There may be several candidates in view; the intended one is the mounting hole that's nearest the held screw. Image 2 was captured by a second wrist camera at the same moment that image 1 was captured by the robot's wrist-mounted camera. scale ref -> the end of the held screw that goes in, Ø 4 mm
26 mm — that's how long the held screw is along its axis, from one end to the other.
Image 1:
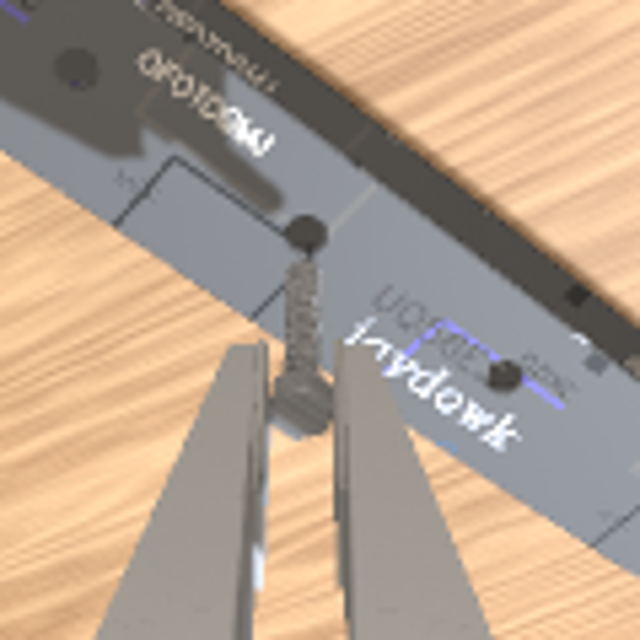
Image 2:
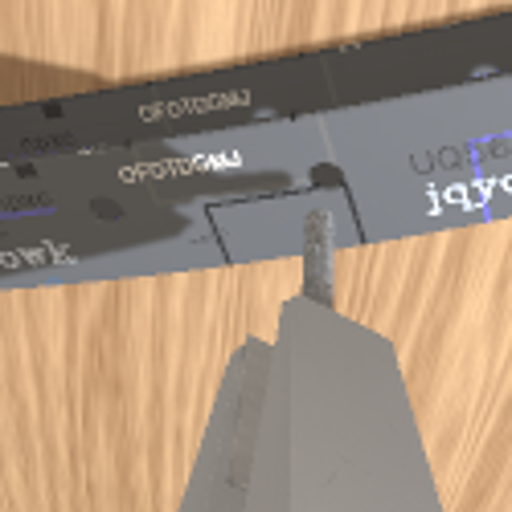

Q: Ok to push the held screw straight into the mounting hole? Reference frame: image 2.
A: Yes. It's lined up and straight, so slide it straight in.
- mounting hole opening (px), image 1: (305, 234)
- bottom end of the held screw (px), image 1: (303, 273)
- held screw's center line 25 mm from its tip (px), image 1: (301, 410)
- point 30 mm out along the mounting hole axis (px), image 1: (303, 387)
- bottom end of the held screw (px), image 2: (320, 218)
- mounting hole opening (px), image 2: (324, 178)
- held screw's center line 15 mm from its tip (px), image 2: (317, 296)
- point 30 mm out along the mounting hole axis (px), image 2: (319, 331)
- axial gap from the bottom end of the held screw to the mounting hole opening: 9.2 mm
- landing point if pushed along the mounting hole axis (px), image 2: (322, 177)
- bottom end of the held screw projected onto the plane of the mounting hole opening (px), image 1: (304, 232)
